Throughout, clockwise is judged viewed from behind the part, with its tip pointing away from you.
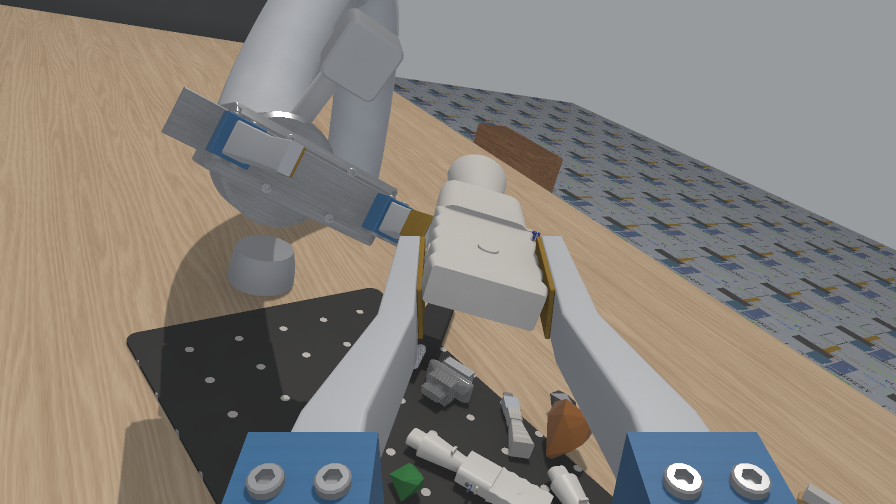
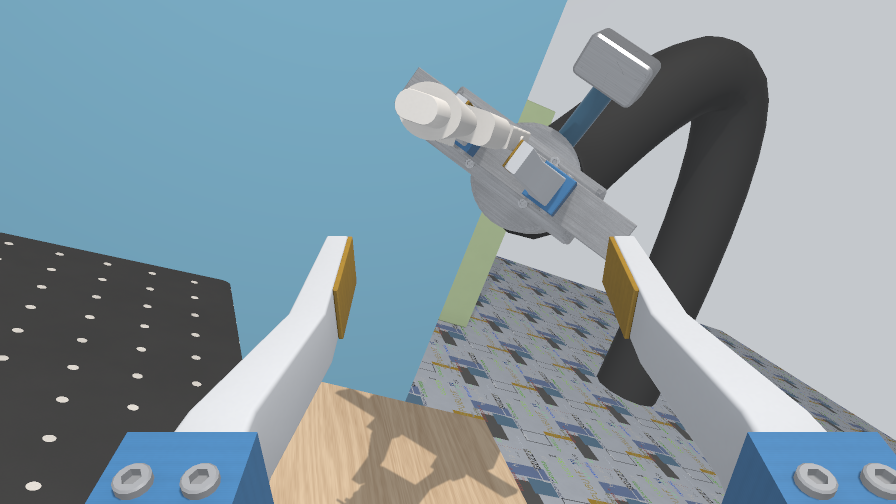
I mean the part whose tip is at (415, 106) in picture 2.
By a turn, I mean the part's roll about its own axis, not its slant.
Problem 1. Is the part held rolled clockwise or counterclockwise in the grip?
Clockwise

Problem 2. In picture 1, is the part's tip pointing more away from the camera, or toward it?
Away
